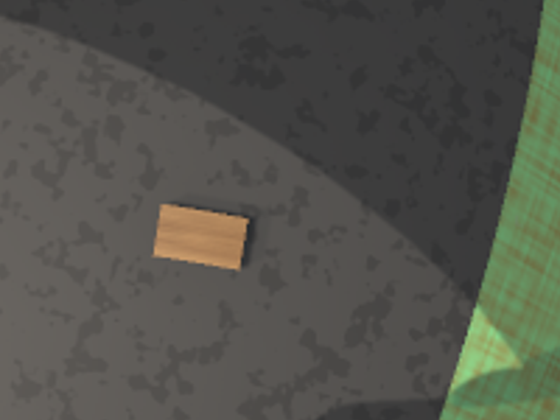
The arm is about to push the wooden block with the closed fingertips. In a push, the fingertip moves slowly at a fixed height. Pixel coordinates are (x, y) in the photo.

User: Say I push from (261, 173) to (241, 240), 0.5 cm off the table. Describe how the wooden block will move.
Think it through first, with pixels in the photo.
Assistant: In the photo, it goes mostly down.
The center of mass is at (199, 237).
The push's line passes right of the center of mass.
Pushing down, right of the center of mass, turns it clockwise.
Answer: It slides, and turns clockwise by about 30° (seen from above).
